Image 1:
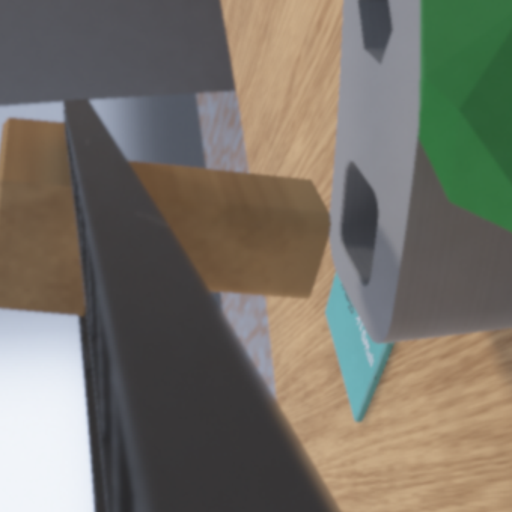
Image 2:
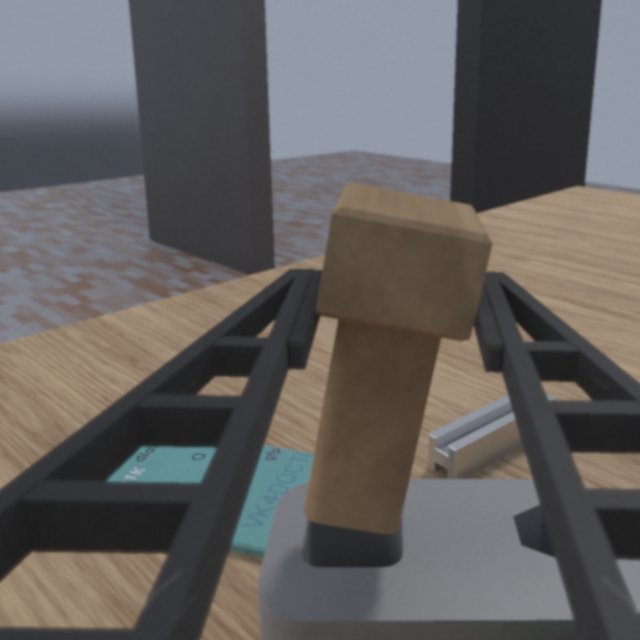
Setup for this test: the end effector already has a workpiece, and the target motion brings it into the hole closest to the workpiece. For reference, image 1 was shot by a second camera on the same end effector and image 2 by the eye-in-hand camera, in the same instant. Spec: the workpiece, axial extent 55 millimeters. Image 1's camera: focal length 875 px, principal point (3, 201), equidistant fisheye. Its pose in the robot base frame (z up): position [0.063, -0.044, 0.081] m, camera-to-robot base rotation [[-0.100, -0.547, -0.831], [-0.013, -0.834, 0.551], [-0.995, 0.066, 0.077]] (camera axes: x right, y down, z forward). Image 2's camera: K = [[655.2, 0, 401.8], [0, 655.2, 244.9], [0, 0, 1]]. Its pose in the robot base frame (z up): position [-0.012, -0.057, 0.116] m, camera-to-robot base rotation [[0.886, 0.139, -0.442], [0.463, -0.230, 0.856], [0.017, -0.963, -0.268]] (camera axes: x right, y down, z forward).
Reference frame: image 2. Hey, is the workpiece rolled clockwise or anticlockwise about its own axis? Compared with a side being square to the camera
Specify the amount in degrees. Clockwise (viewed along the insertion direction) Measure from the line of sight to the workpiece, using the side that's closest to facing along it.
3° anticlockwise

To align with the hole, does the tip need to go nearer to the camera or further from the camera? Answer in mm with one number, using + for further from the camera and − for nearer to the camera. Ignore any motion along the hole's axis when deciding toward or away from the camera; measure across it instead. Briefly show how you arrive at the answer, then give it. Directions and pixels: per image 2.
Image 2: tip at (353, 497), hole at (354, 530)
Image 1: tip at (308, 238), hole at (357, 222)
Let g be the gap along the axis, d the offset away from image 2's camera, and s the offset to the right in image 2
s ≈ -0.1 mm
In image 2 it looks 5.5 mm out along the axis: 0.78 g + 0.63 d = 5.5
In image 1 it looks 8.9 mm out along the axis: 0.95 g + 0.28 d - 0.15 s = 8.9
Solving: g = 10.7 mm, d = -4.5 mm
Final answer: 4.5

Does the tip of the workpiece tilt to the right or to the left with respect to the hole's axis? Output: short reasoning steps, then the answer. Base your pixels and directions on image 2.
Tip at (353, 497)
50 mm back along its center line: (406, 234)
If it were straight, that would be at (353, 229)
The difference has a component of 53.9 px to the right
At about 6.19 px/mm, that's 53.9 / 6.19 = 8.7 mm
Its rear end leans asin(8.7 / 50) = 10° that way, so its tip points to the left
Final answer: Left

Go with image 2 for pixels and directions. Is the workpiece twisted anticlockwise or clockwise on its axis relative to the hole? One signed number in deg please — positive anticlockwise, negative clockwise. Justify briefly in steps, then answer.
Across its tip, its midline runs from (308, 489) to (399, 505)
Matched to the hole, that would run from (307, 490) to (399, 504)
So it's rolled about 1° clockwise
Final answer: -1

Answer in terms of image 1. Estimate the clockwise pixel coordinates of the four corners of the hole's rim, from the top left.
(346, 154), (379, 200), (367, 292), (338, 240)

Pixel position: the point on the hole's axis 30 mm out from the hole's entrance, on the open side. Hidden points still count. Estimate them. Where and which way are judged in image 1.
(196, 234)

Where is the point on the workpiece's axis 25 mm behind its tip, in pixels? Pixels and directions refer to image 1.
(170, 225)

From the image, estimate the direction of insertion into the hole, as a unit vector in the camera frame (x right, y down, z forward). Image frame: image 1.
[0.99, -0.07, -0.08]

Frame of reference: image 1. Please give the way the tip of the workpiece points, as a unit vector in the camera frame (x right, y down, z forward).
[1.00, 0.09, -0.01]

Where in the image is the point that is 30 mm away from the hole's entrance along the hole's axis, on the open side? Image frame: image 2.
(354, 389)

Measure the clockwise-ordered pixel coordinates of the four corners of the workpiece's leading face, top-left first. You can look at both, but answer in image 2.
(313, 463), (399, 477), (399, 536), (301, 520)

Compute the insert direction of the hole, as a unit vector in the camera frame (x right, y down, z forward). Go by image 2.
[-0.02, 0.96, 0.27]

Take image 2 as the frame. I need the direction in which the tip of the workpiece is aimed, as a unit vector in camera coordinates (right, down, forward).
[-0.19, 0.95, 0.25]

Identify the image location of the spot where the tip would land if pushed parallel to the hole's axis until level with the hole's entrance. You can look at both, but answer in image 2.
(354, 547)

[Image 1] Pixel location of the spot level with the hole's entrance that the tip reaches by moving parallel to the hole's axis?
(365, 233)

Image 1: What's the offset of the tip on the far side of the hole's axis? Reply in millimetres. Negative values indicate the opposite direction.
-3.9

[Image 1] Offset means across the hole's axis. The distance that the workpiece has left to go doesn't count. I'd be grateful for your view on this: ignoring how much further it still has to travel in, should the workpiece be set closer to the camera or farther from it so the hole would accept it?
farther
